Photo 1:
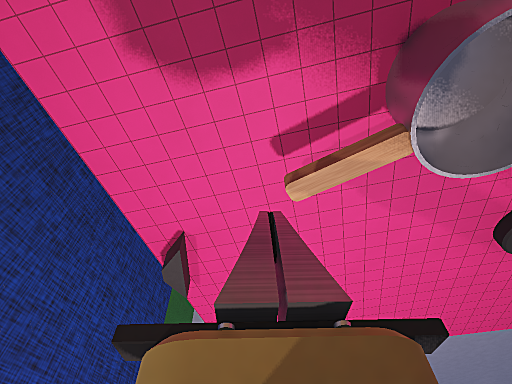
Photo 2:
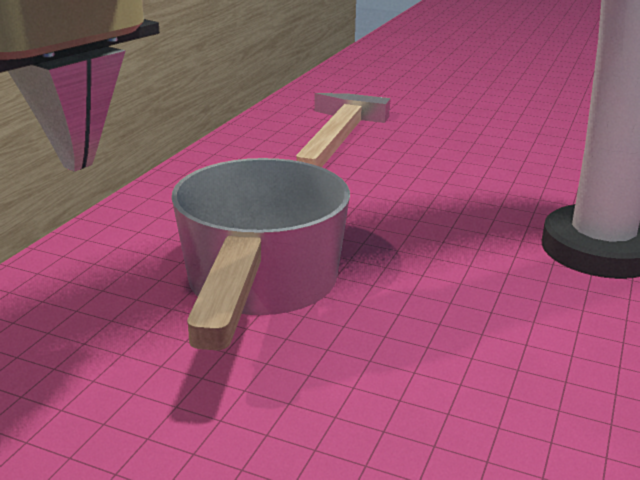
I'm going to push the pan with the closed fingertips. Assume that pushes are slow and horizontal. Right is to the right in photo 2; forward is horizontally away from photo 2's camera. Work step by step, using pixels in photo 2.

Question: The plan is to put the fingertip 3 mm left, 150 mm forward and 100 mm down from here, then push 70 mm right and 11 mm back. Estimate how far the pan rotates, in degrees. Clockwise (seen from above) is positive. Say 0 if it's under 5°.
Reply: Center of mass: (260, 246)
Path: (149, 216) to (247, 224)
Looking along the push, its line passes 2 mm right of the center of mass.
That leaves almost no lever to turn it.
Answer: 0
